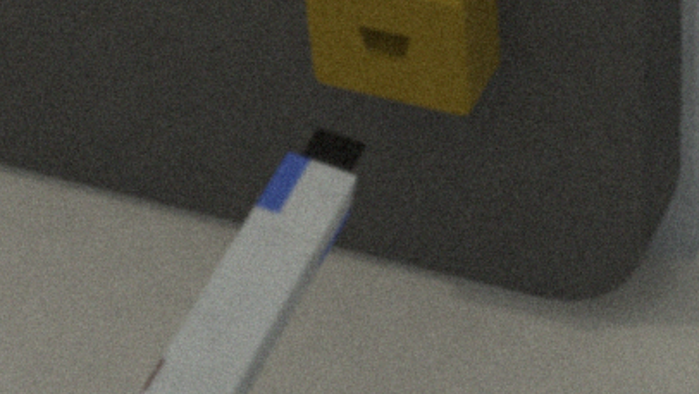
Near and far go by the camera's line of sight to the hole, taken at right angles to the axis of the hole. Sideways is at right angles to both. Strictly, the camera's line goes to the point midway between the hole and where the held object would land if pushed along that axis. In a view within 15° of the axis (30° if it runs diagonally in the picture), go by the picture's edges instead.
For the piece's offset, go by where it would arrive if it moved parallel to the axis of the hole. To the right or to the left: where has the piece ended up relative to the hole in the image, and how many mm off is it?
To the right, 1.6 mm

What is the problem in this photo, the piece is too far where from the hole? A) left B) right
B

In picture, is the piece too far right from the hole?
Yes

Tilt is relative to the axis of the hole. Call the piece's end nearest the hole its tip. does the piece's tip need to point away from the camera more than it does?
no

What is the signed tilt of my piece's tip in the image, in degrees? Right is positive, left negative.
-2°

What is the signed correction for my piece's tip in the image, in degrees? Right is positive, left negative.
2°

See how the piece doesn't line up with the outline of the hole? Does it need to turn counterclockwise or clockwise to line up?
counterclockwise
